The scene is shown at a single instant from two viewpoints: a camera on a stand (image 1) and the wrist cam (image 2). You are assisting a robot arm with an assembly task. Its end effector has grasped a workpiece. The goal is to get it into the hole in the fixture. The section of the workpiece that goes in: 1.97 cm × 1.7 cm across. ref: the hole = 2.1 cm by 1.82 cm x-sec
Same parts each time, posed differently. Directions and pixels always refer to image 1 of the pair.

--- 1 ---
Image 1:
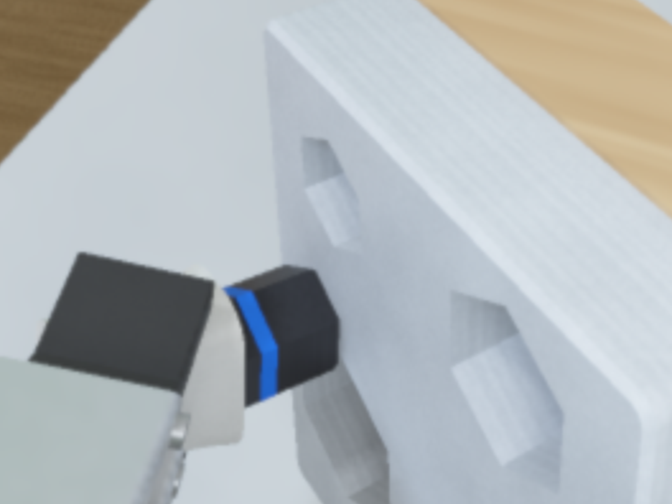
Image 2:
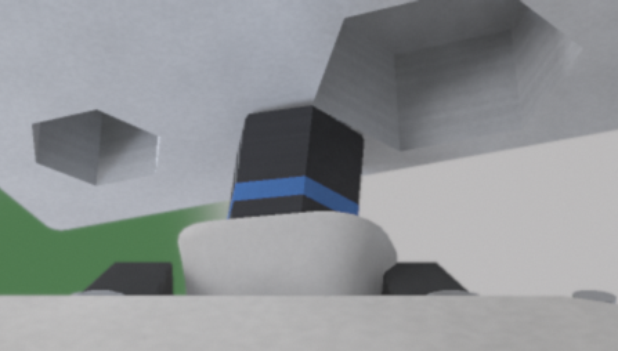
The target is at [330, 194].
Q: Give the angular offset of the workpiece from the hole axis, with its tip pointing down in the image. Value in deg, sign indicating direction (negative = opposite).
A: 2.6

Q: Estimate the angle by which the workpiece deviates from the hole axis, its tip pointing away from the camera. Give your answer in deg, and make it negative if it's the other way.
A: 5.5
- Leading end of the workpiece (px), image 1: [313, 314]

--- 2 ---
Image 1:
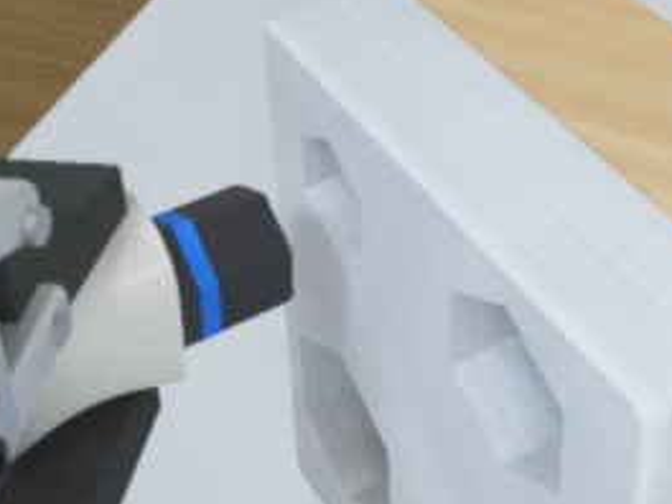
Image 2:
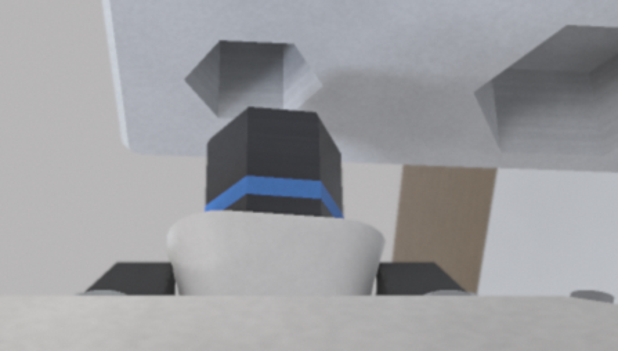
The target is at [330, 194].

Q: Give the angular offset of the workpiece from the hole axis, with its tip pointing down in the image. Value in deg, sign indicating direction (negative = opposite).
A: 0.0

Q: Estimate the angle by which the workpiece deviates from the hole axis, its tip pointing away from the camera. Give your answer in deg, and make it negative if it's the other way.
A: 0.0
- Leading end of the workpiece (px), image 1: [267, 239]

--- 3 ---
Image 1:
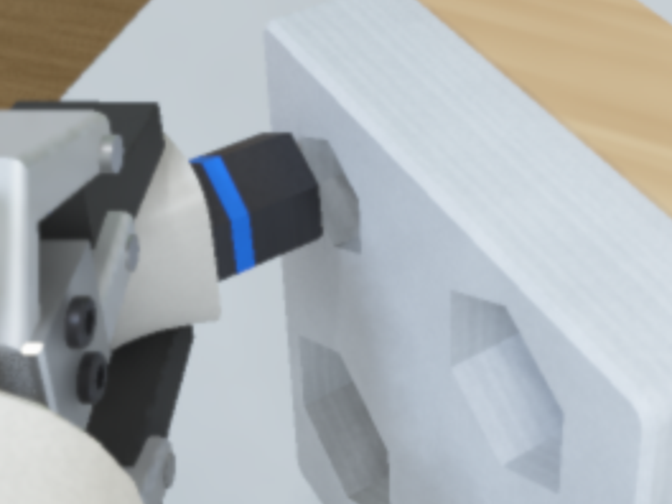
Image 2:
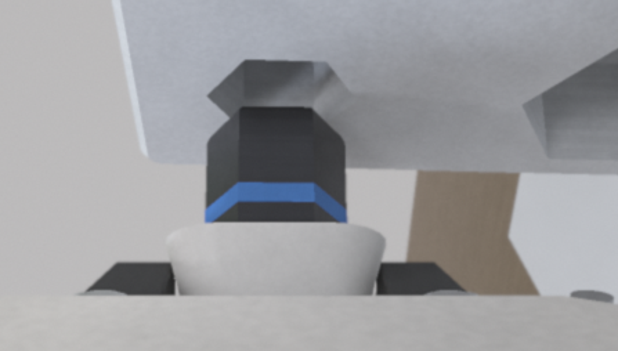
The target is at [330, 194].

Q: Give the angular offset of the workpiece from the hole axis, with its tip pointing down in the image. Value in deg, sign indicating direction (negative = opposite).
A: -0.1

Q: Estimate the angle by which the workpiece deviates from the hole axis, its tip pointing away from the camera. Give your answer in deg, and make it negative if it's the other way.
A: -0.1
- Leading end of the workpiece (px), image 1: [296, 182]

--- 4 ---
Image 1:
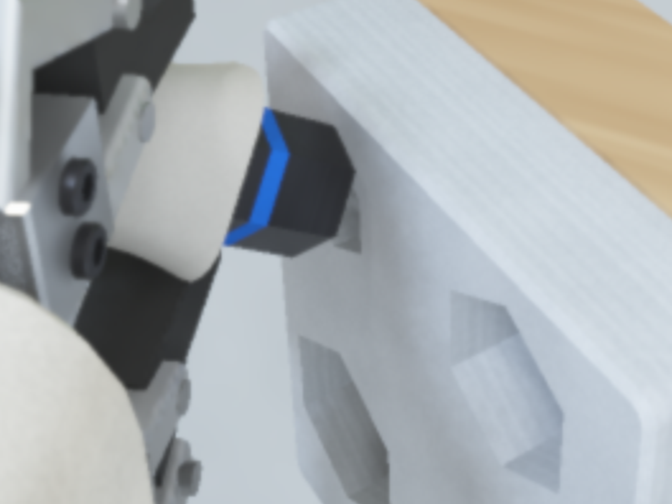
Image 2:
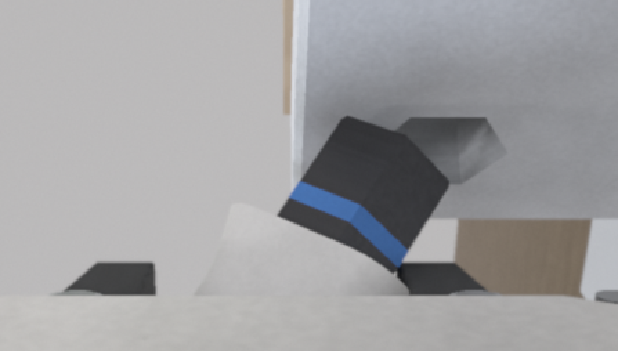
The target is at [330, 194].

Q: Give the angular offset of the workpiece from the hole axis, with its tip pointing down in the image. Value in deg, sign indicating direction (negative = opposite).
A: 28.9

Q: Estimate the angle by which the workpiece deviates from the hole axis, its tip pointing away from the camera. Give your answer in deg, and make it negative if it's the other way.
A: 17.9
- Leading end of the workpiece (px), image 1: [317, 192]

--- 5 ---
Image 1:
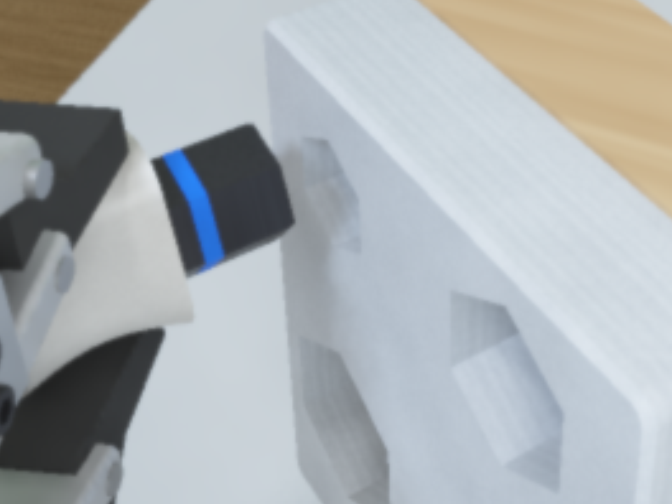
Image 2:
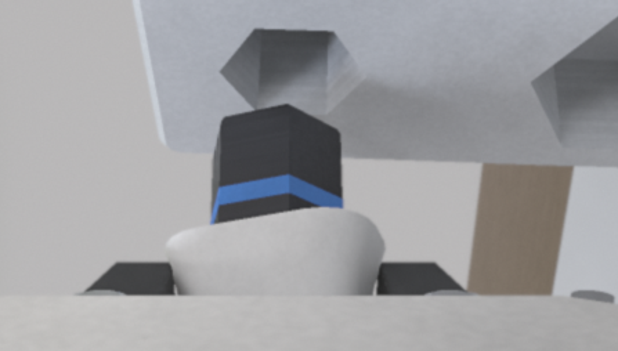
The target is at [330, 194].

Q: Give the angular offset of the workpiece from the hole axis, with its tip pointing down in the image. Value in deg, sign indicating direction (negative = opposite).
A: -0.4

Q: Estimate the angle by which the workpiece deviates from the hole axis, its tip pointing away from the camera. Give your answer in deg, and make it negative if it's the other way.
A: -2.9
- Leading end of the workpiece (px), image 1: [268, 179]

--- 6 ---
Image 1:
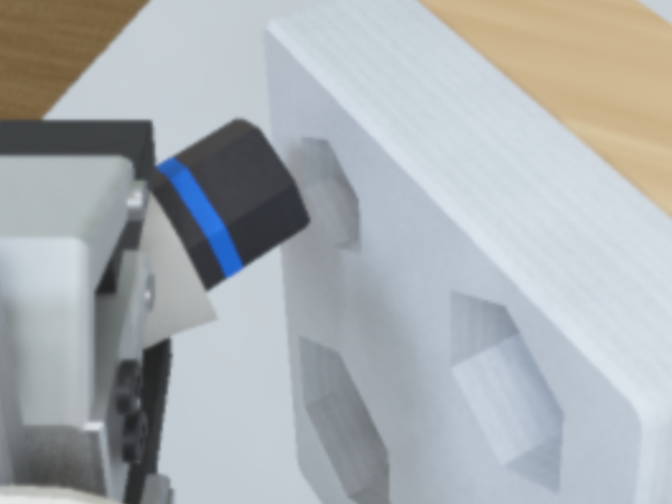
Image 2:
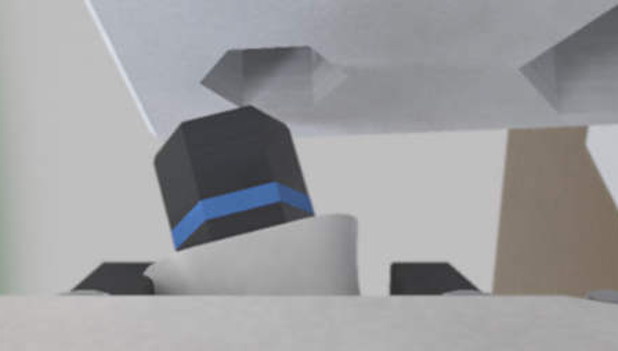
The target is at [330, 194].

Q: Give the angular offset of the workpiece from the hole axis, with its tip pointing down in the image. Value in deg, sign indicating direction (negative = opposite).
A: -10.8

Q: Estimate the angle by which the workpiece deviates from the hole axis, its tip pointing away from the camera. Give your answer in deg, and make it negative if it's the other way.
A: -9.5
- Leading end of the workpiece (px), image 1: [276, 168]
